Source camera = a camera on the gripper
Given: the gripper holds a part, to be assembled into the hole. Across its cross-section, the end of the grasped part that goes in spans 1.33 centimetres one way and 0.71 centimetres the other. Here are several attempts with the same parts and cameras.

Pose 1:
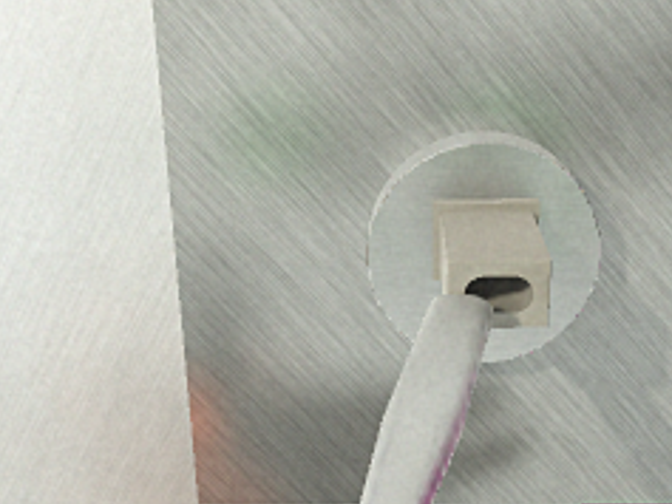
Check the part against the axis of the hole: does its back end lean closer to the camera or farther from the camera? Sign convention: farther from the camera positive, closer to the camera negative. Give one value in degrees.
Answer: 1

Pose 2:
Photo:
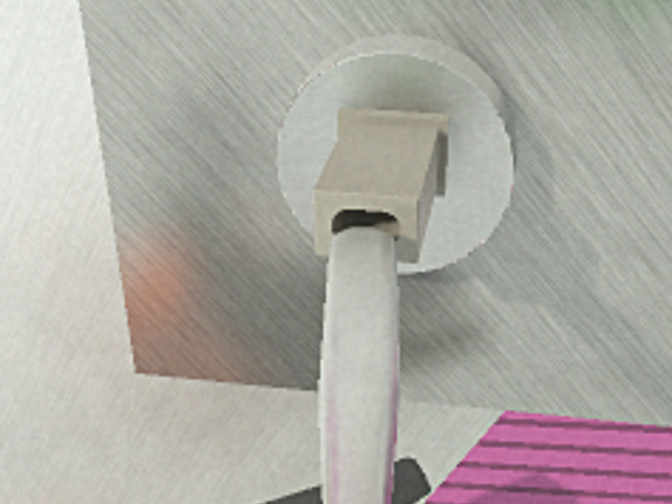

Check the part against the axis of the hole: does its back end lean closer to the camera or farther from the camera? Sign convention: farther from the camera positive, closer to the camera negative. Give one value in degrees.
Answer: 0

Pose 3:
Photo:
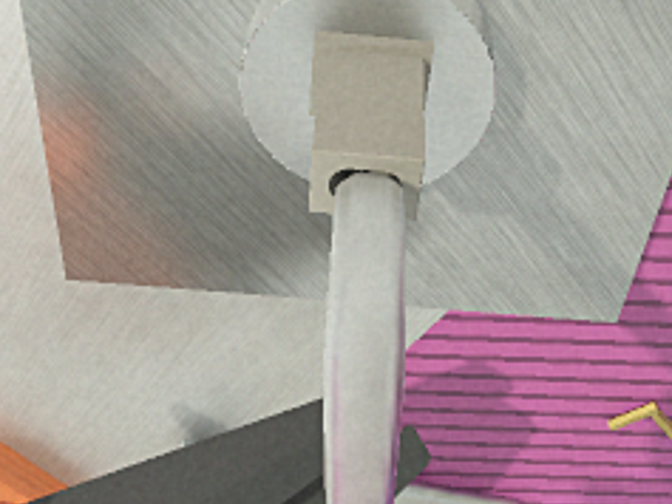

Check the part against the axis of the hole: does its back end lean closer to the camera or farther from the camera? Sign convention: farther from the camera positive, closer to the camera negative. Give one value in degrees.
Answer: 0

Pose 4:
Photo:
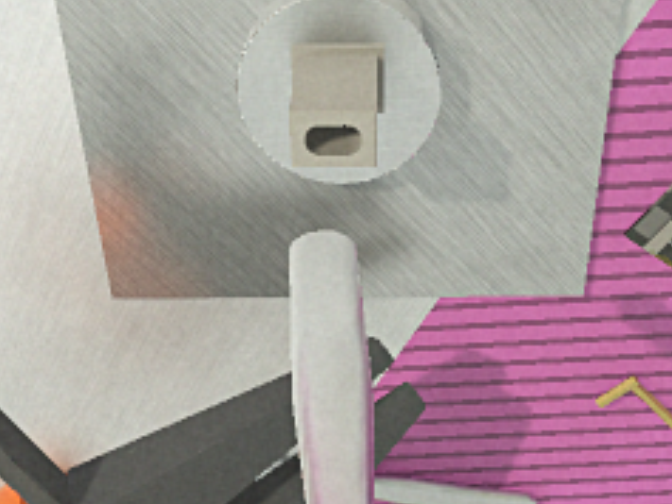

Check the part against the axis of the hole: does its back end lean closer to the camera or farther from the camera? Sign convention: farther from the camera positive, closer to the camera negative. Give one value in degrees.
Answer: -1

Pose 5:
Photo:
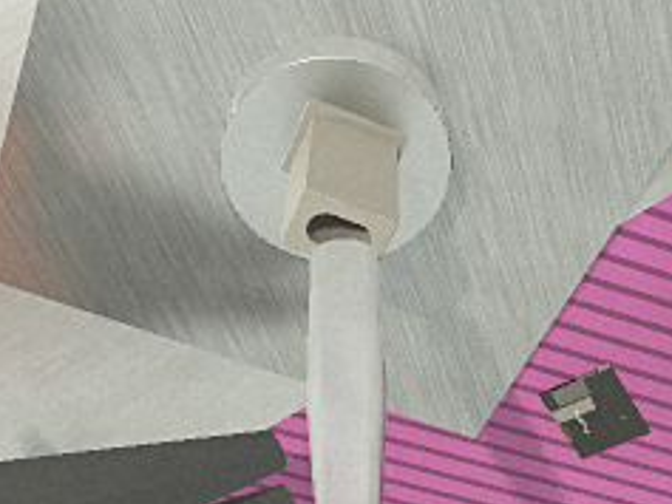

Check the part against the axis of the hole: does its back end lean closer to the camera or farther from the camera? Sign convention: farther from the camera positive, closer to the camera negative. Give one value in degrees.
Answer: -2
